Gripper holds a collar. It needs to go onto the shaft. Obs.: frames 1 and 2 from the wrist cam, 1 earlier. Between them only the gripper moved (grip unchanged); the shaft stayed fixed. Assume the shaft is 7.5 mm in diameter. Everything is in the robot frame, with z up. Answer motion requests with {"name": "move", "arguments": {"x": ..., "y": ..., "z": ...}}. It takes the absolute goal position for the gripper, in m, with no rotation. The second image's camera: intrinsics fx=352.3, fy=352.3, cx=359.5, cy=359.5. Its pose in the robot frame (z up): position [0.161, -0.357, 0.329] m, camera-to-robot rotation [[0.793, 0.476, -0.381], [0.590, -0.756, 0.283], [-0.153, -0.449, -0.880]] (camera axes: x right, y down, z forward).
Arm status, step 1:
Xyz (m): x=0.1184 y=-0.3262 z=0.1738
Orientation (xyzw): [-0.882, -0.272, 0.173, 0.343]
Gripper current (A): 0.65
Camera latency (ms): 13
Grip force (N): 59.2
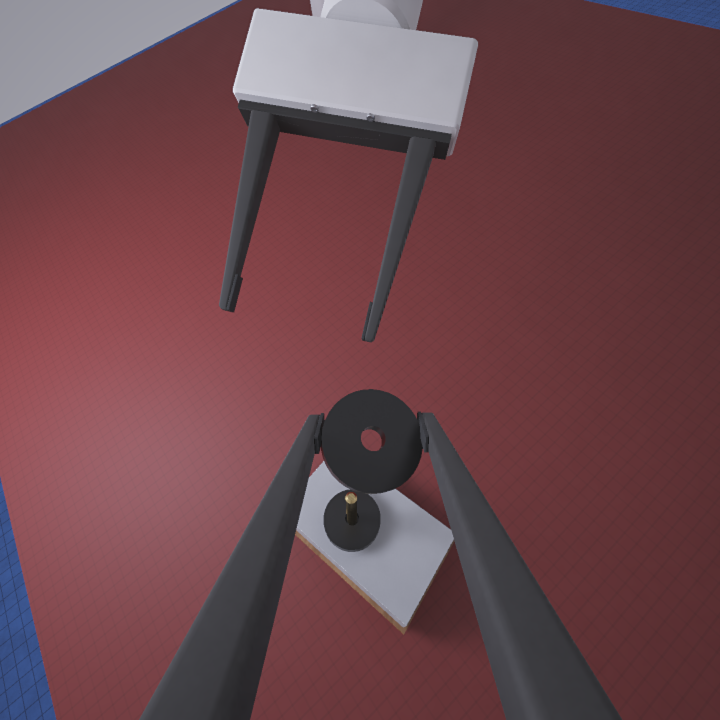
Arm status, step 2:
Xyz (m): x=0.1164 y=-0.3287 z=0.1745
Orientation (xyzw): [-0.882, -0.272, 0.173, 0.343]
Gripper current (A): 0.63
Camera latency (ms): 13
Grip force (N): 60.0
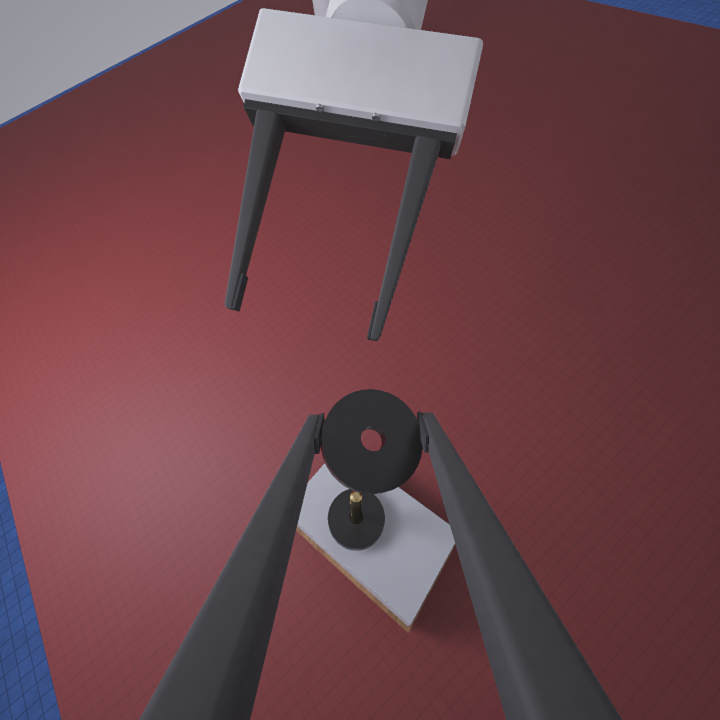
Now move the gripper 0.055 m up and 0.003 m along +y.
{"name": "move", "arguments": {"x": 0.1164, "y": -0.3257, "z": 0.2295}}
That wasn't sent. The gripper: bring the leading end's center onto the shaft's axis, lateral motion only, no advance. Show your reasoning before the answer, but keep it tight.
Now at x=0.1164 y=-0.3287 z=0.1745
Move by x=-0.0088 y=0.0012 z=-0.0003
x: 0.1164 - 0.0088 = 0.1076
y: -0.3287 + 0.0012 = -0.3275
z: 0.1745 - 0.0003 = 0.1742
Final answer: {"name": "move", "arguments": {"x": 0.1076, "y": -0.3275, "z": 0.1742}}
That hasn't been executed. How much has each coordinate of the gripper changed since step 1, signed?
x=-0.0020 y=-0.0025 z=0.0007
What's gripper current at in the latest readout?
0.63 A
